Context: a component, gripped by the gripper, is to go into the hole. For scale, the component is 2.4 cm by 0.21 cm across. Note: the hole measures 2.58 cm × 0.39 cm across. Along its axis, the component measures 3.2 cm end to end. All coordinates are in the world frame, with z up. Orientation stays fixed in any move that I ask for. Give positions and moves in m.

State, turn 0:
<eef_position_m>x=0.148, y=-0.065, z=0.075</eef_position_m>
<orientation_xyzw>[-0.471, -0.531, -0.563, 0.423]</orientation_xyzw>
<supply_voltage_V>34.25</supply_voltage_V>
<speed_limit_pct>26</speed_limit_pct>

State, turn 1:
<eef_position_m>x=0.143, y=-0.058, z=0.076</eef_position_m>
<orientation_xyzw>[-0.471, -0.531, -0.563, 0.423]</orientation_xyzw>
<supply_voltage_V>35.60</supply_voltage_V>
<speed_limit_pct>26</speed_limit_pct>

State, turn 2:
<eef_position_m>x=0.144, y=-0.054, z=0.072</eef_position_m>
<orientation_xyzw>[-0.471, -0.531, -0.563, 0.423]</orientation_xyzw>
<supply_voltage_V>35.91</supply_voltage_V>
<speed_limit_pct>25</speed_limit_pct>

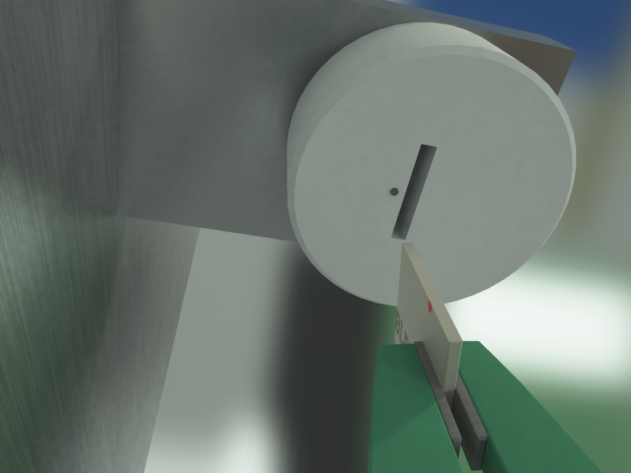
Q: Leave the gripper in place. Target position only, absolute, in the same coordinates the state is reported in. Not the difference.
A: x=0.144, y=-0.054, z=0.072

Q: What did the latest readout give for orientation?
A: [-0.471, -0.531, -0.563, 0.423]
